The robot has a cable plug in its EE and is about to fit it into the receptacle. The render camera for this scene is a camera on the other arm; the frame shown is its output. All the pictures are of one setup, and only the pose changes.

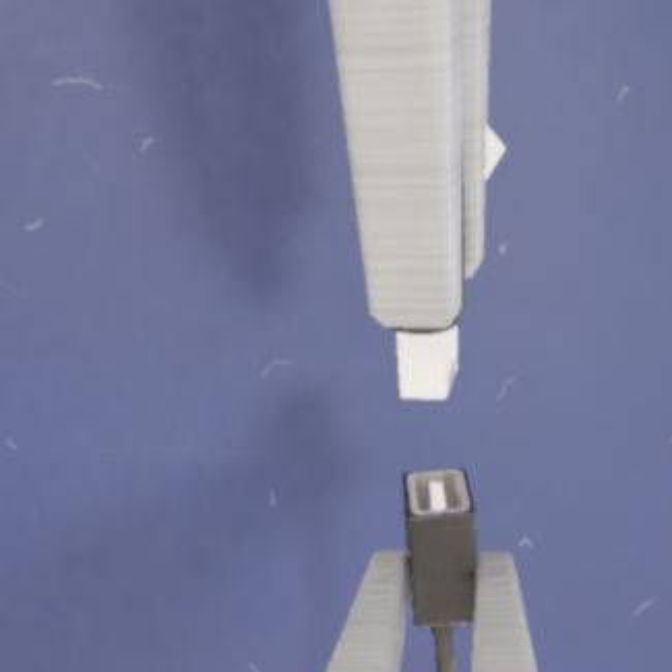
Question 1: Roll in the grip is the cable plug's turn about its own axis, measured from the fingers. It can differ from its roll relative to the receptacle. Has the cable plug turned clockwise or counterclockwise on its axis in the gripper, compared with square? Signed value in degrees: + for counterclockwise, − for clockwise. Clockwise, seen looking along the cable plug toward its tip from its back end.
-0.3

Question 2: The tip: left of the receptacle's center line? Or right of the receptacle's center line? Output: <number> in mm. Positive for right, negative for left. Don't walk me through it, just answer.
-0.5

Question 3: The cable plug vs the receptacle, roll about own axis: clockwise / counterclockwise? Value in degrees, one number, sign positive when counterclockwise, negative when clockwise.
-15.3

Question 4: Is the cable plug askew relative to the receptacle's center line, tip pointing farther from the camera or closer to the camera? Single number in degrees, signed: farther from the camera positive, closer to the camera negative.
0.0
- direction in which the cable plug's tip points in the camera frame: [0.06, 0.81, 0.59]

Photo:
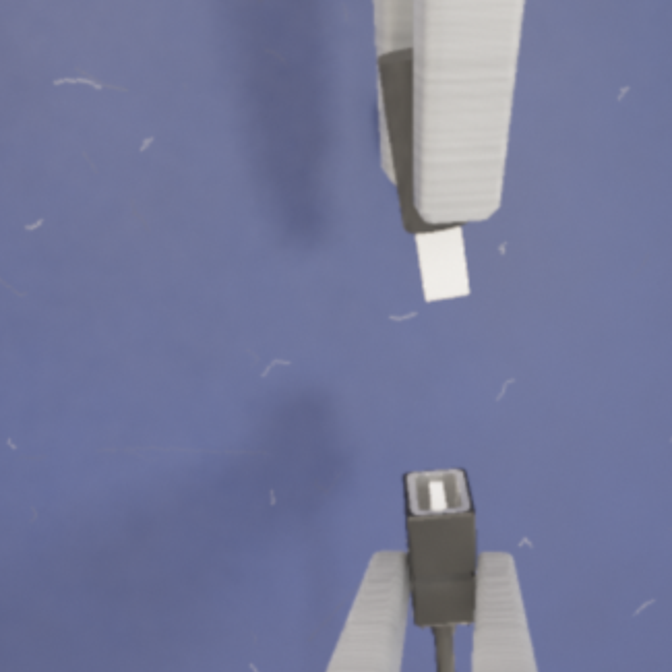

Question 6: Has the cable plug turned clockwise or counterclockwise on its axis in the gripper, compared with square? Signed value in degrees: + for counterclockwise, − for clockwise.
-12.6

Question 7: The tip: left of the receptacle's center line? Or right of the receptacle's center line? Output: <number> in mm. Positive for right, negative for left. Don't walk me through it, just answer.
2.6

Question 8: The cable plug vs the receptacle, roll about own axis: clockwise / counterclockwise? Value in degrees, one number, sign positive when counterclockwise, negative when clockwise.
-2.7

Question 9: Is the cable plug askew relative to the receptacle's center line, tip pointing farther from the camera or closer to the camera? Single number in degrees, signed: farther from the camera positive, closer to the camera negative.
-1.3
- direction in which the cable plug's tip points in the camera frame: [0.17, 0.81, 0.56]

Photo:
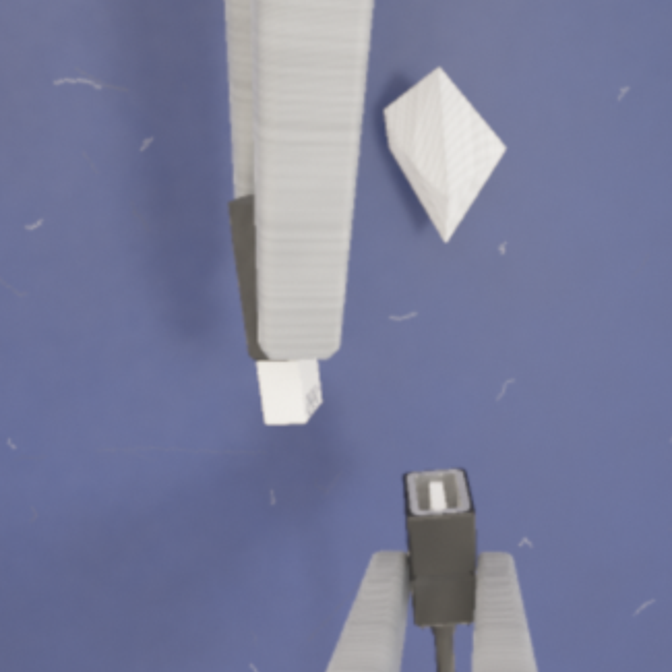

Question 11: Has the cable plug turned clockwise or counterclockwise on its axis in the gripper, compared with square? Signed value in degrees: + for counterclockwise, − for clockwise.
-23.9

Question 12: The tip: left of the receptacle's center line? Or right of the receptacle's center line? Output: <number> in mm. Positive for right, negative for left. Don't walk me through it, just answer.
-22.8

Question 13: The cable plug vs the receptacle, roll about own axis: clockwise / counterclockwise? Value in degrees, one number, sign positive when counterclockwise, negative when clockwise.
-12.3

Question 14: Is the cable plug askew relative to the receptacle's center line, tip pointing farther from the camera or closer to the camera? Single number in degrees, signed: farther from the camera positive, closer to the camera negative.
-8.3
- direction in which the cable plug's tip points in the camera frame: [0.07, 0.88, 0.46]

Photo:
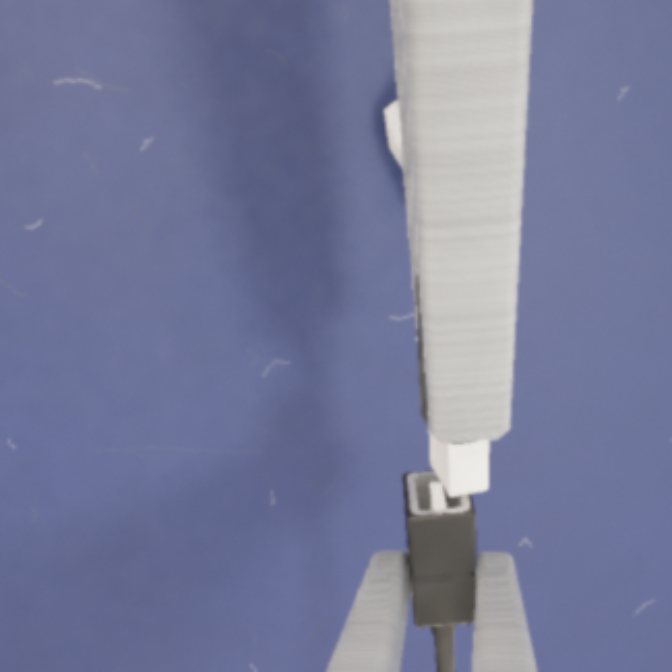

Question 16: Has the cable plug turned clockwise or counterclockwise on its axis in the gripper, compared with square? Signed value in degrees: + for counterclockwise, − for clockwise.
12.4

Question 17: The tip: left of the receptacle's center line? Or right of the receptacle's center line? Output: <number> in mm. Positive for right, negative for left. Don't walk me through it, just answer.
3.7

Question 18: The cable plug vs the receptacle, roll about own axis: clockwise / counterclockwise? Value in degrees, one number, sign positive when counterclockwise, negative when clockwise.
12.4

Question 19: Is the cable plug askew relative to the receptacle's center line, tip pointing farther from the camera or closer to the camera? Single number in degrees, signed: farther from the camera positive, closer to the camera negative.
2.7
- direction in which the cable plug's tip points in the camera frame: [0.05, 0.78, 0.63]

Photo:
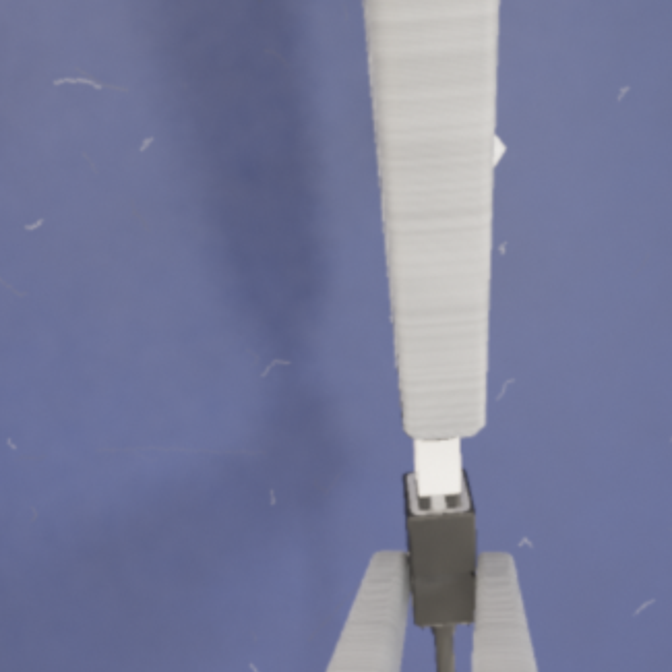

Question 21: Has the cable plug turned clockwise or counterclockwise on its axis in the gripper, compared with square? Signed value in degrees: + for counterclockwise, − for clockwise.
0.0

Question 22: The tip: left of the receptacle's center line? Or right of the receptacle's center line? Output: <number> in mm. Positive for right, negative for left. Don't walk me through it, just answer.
0.0

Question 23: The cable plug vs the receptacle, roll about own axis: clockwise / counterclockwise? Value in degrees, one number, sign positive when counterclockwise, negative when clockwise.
0.0

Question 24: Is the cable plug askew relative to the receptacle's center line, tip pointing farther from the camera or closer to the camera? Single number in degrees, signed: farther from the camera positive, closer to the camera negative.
0.0
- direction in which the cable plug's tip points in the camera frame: [0.06, 0.81, 0.59]

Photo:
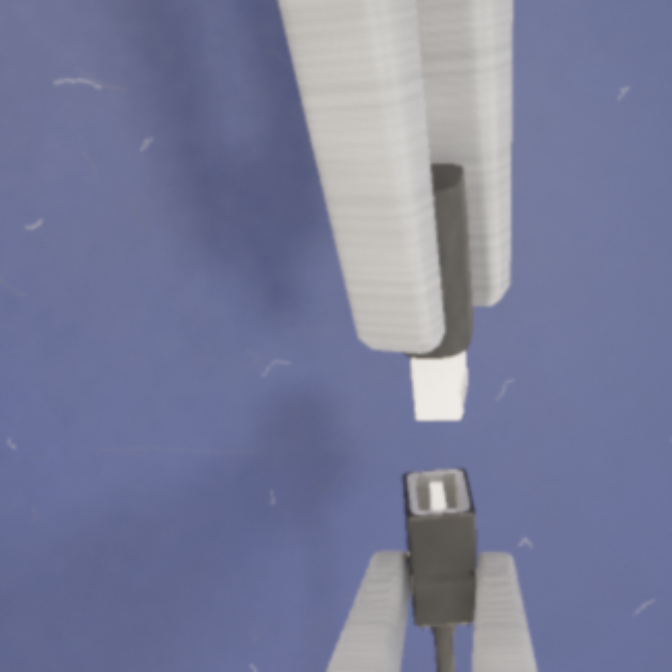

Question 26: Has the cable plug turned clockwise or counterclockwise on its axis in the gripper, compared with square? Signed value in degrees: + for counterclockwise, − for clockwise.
21.7

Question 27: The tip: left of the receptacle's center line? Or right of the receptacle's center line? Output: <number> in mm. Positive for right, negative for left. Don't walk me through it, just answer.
1.3

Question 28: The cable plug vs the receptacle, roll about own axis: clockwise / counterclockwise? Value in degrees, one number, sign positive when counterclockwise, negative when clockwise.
-11.4

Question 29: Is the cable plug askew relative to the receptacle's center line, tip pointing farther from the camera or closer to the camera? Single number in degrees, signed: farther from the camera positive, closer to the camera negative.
0.9
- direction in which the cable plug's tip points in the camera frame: [0.10, 0.80, 0.60]

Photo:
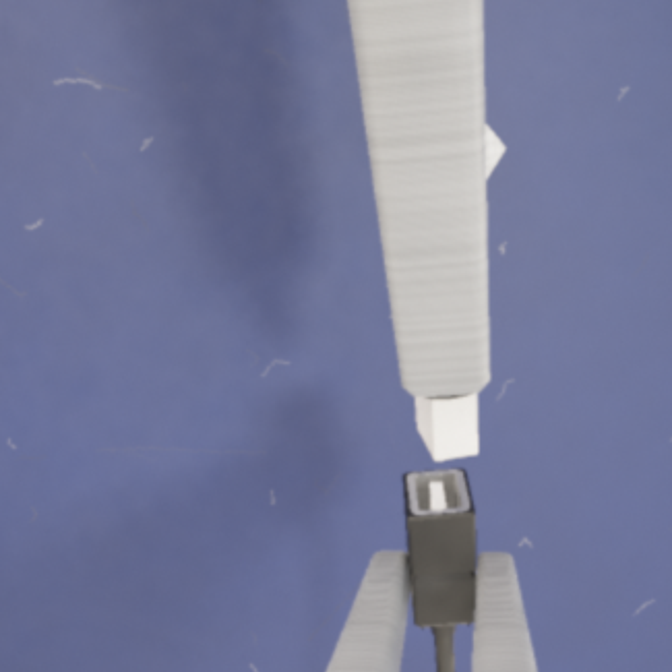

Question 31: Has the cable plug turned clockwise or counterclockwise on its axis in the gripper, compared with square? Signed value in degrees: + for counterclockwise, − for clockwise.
15.8

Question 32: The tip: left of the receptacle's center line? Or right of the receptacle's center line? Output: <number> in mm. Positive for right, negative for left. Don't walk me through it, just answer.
1.8

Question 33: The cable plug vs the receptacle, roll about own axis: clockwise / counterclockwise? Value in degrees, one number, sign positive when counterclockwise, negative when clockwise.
9.9

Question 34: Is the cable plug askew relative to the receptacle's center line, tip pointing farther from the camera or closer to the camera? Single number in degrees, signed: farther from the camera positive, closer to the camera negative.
1.5
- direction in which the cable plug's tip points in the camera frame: [0.07, 0.79, 0.61]

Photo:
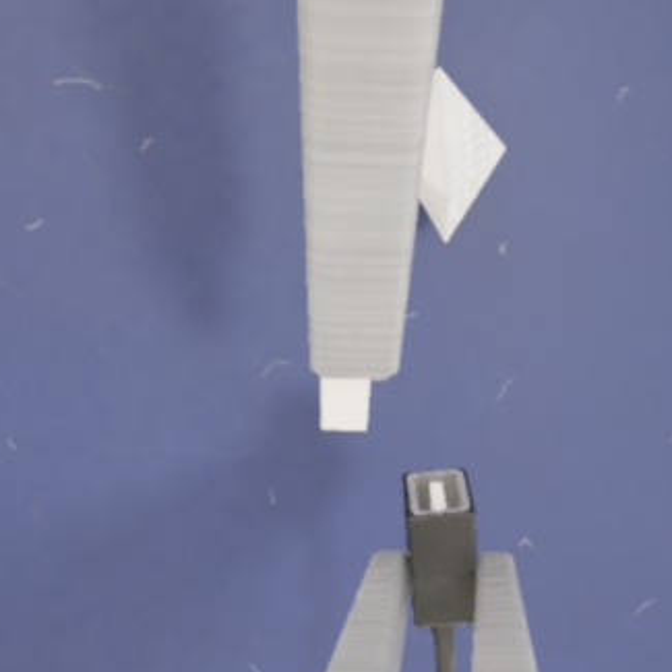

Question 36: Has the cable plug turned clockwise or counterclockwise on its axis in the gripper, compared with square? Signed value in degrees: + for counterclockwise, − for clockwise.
-0.4

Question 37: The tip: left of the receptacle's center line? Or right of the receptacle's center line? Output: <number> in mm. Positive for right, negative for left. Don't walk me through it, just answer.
-14.2

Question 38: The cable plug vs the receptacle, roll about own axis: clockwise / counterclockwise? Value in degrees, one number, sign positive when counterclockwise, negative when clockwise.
0.3

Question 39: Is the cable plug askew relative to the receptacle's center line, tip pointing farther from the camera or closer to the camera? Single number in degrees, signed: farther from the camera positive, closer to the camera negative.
8.2
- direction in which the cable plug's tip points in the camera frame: [-0.09, 0.72, 0.69]
